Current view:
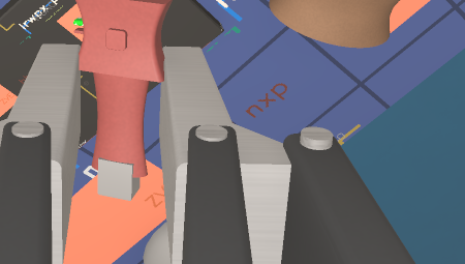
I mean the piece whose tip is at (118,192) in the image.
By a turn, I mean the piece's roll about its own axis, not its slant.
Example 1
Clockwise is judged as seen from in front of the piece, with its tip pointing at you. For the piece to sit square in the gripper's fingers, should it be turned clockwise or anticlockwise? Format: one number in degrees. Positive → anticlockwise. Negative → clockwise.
-20
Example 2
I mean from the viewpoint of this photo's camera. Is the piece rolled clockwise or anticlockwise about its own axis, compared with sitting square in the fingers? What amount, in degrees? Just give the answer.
Clockwise, 20°
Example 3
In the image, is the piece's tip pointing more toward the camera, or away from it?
Away
